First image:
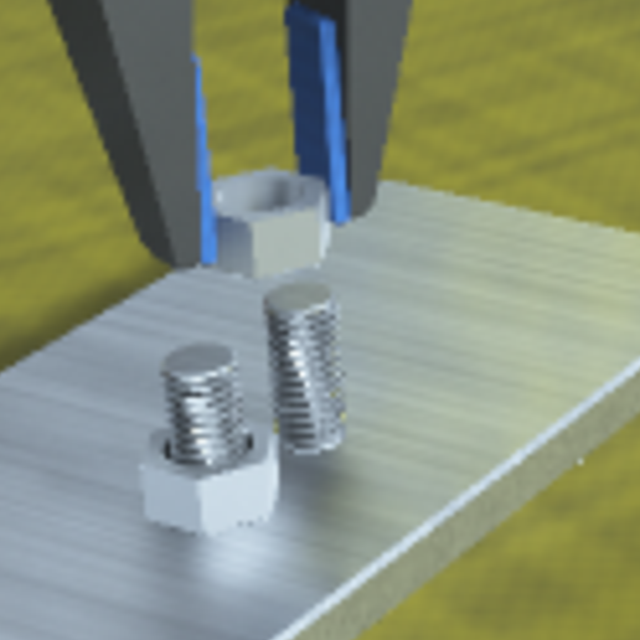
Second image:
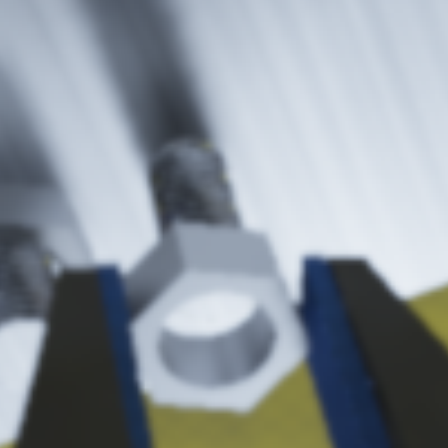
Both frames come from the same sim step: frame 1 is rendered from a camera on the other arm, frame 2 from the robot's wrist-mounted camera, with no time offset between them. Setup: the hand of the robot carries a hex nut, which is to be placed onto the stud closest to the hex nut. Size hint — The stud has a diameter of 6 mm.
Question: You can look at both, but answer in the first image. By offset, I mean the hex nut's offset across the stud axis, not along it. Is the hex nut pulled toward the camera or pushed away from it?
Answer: pushed

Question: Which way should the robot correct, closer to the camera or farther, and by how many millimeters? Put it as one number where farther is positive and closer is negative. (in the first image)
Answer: -1.4 mm

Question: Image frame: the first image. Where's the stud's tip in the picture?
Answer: (299, 295)

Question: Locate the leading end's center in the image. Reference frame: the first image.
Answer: (266, 253)

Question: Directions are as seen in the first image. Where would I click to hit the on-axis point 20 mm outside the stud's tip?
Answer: (280, 62)

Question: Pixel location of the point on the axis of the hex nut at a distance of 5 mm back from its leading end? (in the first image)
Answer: (261, 195)

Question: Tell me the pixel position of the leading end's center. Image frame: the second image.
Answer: (204, 288)

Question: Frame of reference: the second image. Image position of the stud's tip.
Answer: (215, 286)

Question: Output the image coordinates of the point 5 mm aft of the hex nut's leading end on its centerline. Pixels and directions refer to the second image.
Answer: (216, 341)

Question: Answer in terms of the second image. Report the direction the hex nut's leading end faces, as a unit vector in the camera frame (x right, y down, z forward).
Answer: [-0.06, -0.50, 0.87]

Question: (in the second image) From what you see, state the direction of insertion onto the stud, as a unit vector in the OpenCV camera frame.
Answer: [-0.06, -0.50, 0.87]

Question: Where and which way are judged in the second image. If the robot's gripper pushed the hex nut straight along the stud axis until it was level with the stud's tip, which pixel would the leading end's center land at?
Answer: (196, 256)

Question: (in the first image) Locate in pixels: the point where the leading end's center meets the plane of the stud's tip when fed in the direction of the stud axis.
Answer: (269, 290)
